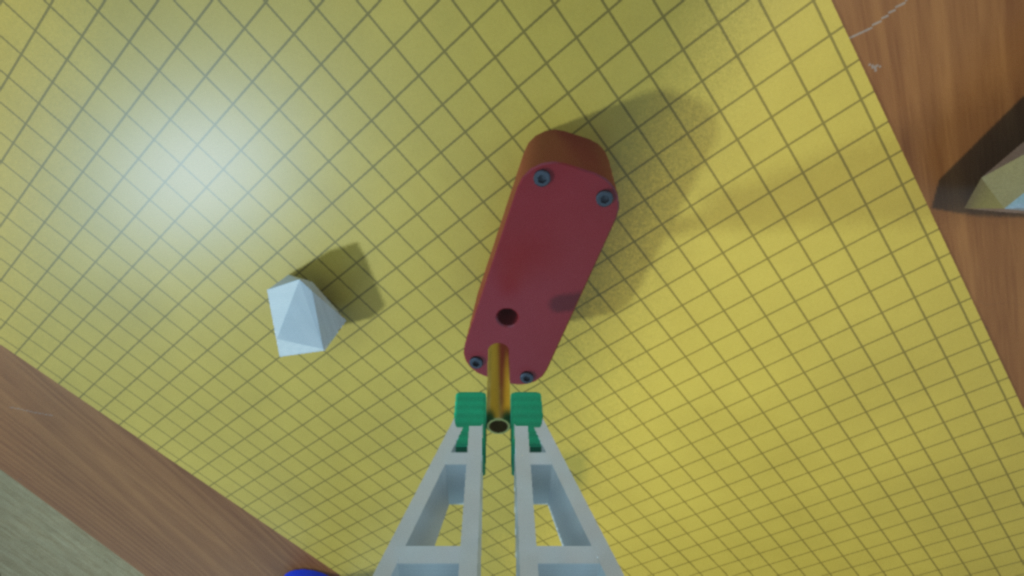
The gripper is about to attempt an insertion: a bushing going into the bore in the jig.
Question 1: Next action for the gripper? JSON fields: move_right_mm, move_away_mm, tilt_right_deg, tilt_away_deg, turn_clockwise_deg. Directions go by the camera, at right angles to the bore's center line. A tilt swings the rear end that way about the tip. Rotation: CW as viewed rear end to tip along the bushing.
{"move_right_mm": 1.2, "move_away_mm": 0.3, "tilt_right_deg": -6, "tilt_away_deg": -3, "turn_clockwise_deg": 0}
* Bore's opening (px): (507, 317)
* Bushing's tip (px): (498, 350)
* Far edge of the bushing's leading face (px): (497, 358)
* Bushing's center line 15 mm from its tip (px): (498, 389)
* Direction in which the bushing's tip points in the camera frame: [0.00, -0.58, 0.81]
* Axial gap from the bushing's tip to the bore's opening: 0.0178 m
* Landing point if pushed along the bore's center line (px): (504, 316)
